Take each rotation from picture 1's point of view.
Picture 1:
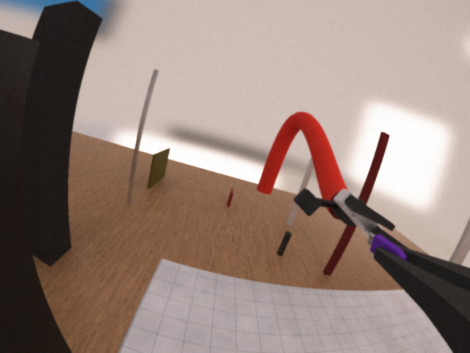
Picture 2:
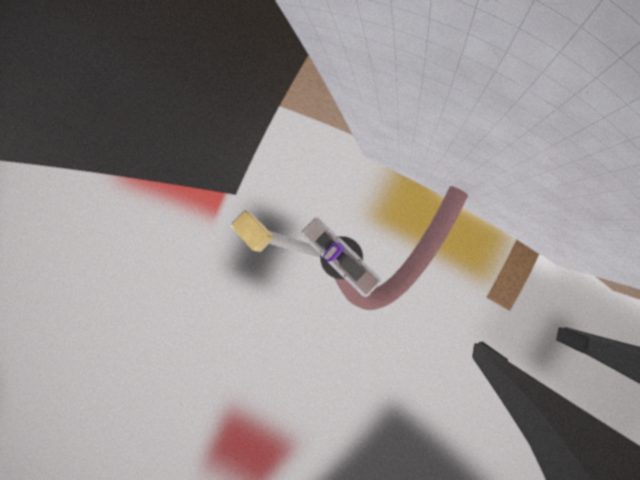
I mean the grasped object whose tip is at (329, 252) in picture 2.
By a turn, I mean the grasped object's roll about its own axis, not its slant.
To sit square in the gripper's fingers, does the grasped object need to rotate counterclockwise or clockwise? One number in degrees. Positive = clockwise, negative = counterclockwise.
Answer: -3
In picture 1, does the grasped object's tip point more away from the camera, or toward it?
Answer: away
